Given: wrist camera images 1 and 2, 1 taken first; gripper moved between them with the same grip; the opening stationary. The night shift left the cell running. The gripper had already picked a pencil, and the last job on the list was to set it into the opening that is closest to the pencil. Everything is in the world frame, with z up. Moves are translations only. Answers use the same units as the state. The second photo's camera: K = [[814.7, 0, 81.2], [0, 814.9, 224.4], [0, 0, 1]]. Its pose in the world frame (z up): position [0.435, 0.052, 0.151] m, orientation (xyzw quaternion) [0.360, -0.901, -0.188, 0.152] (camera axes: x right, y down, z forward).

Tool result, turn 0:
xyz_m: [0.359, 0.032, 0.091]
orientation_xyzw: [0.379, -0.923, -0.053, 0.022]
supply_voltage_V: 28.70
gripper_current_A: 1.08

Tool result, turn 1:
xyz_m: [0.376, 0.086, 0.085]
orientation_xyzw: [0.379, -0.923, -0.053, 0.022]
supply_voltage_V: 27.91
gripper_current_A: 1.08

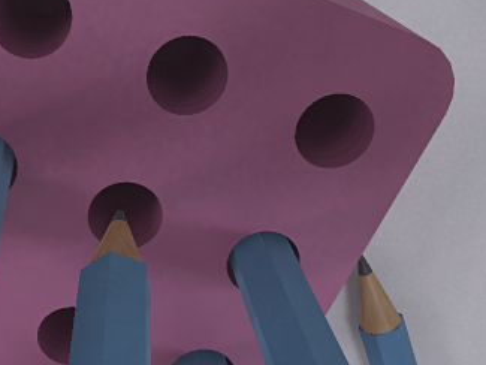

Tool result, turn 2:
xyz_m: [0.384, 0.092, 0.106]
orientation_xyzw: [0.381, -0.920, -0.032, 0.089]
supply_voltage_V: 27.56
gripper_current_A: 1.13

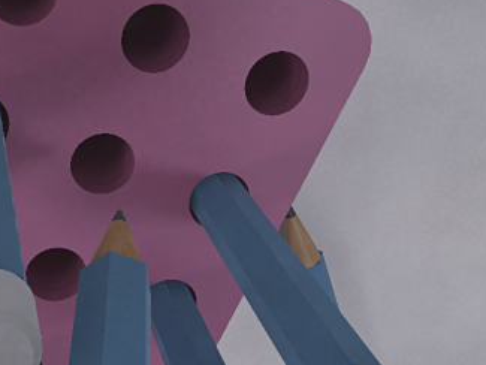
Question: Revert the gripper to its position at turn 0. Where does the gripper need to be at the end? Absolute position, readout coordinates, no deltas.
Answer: [0.359, 0.032, 0.091]
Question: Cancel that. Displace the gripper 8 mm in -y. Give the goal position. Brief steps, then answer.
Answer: Now at [0.384, 0.092, 0.106]
Move by [0.000, -0.008, 0.000]
x: 0.384 + 0.000 = 0.384
y: 0.092 - 0.008 = 0.084
z: 0.106 + 0.000 = 0.106
Final answer: [0.384, 0.084, 0.106]
